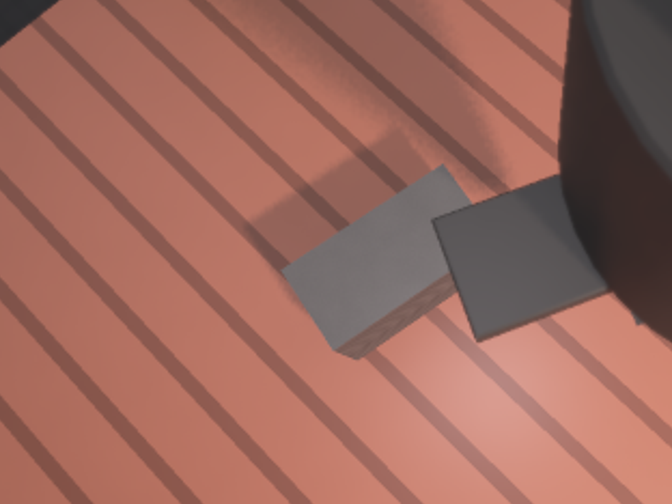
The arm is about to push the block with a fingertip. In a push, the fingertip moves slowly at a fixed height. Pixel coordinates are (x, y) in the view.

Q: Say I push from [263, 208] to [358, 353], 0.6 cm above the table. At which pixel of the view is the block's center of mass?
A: [399, 265]

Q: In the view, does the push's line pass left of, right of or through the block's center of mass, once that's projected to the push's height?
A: Left of it

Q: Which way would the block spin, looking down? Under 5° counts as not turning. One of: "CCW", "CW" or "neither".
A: CCW
